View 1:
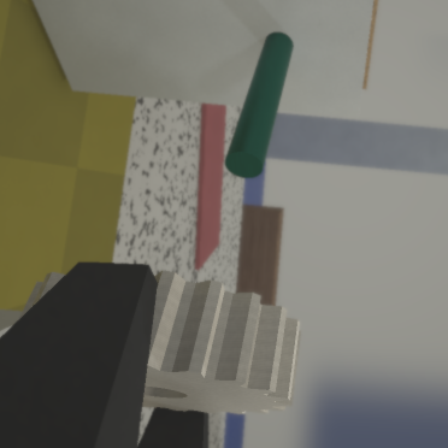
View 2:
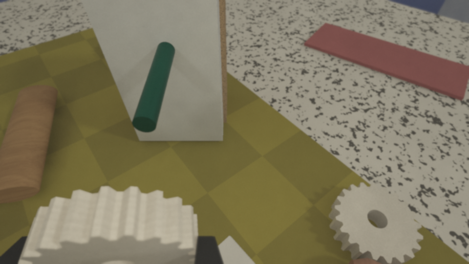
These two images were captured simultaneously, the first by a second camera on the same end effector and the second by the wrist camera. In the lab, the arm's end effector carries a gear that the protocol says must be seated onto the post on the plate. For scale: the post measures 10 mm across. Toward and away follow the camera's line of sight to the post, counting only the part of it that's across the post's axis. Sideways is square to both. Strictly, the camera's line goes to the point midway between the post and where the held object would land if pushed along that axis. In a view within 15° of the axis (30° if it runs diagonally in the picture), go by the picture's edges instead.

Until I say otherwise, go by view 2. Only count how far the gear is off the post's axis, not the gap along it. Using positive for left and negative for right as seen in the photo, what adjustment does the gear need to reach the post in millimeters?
+2 mm

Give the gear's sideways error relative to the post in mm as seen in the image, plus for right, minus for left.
+2 mm

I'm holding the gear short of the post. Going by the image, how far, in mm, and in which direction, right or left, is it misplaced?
2 mm, right

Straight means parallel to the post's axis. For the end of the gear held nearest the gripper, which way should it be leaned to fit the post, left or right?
left

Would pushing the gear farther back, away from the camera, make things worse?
Yes
